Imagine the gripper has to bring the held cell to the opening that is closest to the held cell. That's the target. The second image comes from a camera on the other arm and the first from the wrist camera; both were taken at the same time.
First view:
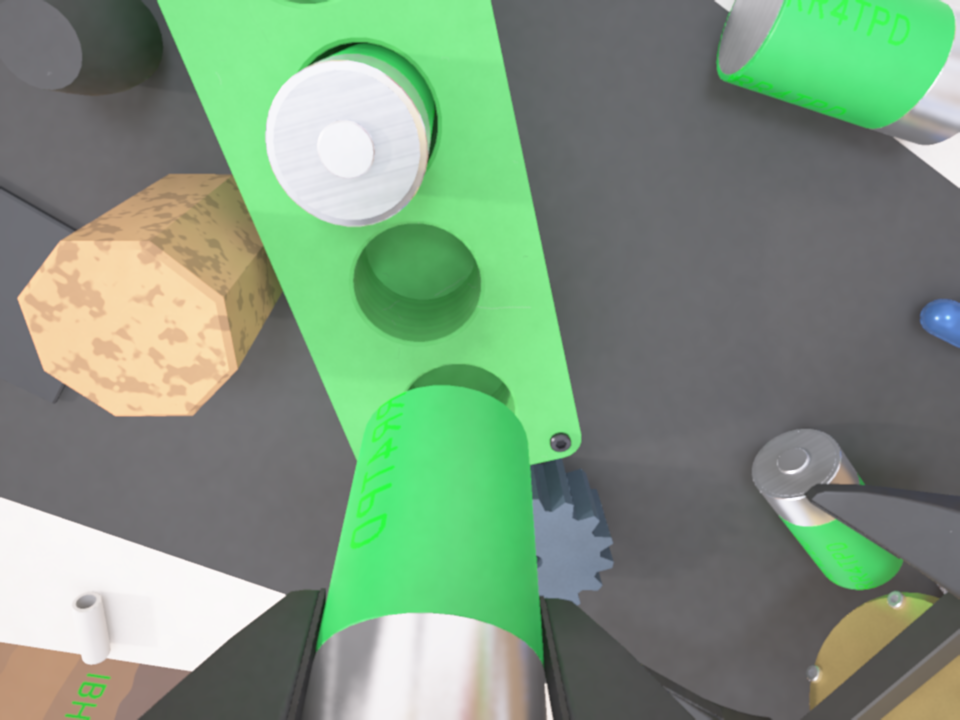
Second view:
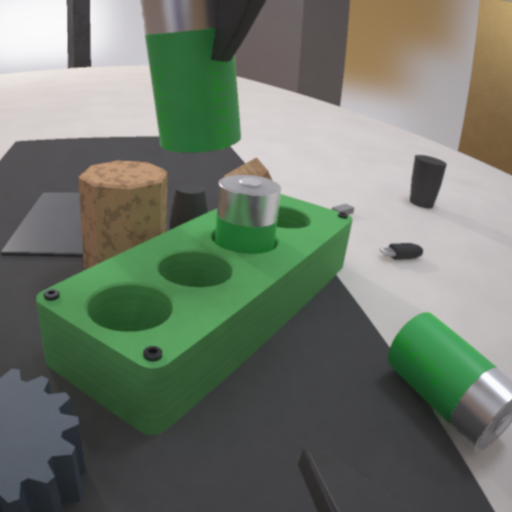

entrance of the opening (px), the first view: (417, 286)
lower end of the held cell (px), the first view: (445, 447)
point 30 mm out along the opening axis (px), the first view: (409, 351)
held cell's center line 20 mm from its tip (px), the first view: (438, 554)
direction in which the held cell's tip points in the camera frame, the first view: [0.01, -0.61, 0.79]
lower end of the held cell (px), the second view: (200, 140)
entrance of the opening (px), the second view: (195, 266)
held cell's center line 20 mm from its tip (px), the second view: (194, 79)
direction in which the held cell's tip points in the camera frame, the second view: [0.13, 0.83, 0.54]
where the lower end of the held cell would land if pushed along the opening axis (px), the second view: (193, 278)
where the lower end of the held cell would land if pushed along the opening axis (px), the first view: (447, 311)

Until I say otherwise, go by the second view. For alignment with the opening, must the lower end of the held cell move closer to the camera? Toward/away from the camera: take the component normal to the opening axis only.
no

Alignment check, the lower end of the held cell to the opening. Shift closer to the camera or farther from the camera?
farther

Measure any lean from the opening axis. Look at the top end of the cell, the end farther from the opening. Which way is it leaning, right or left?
Left

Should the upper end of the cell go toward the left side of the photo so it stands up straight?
No

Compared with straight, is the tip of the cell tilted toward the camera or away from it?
The tip is tilted 3° away from the camera.

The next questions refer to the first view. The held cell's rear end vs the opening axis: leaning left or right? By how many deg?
2° left
